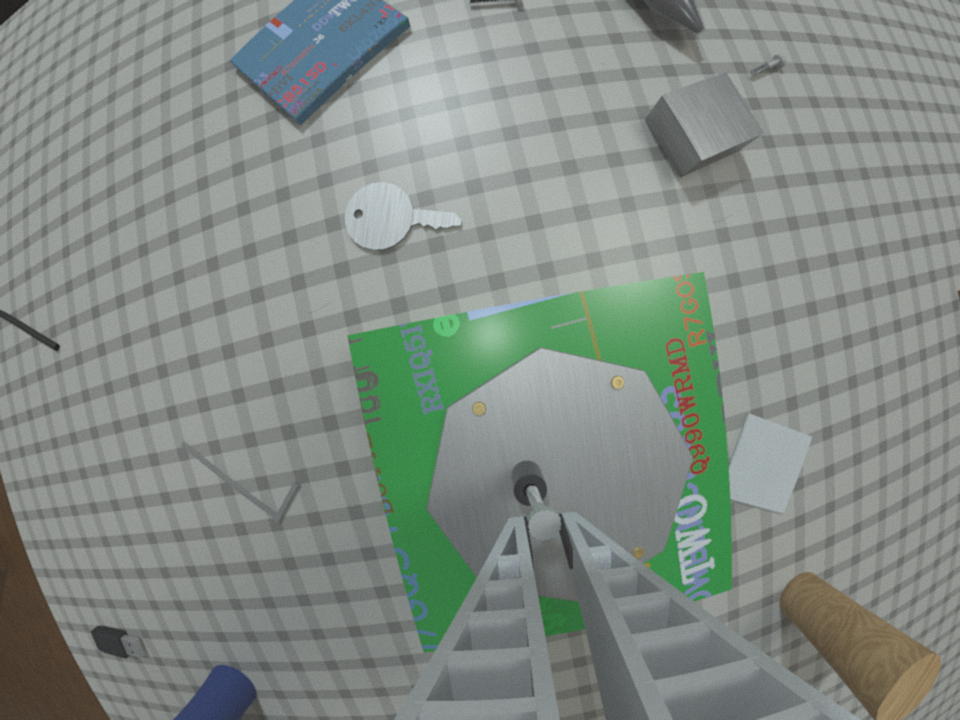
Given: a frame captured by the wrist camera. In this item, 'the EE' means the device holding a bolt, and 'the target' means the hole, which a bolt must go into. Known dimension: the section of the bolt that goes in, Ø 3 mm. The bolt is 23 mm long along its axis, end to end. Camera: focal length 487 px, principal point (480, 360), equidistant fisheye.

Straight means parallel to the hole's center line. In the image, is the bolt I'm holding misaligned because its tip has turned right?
No
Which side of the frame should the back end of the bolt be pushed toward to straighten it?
Left
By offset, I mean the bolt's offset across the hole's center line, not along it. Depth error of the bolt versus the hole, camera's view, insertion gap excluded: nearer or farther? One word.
nearer
